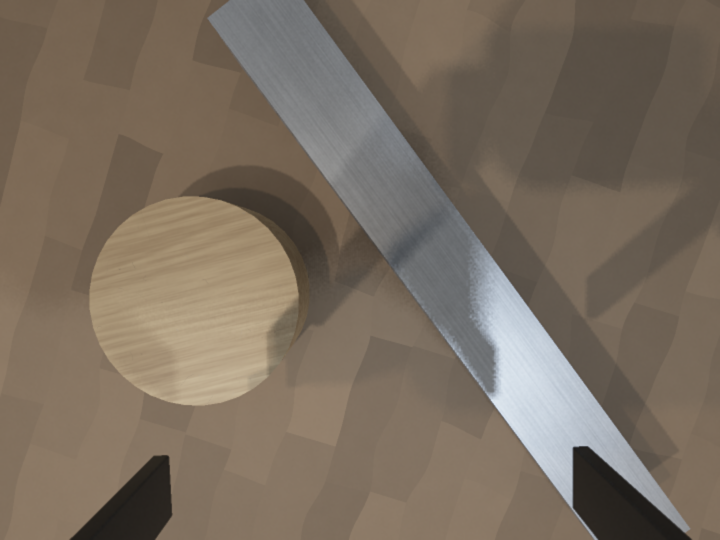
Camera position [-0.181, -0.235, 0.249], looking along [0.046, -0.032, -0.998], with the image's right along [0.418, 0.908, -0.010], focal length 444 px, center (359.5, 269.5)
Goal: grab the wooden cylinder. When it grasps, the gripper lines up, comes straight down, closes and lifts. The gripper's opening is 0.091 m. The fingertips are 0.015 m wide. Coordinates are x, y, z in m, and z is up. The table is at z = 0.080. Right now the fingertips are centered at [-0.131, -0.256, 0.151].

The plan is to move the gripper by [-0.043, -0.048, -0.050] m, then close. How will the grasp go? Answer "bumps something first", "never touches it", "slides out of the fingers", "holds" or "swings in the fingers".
holds
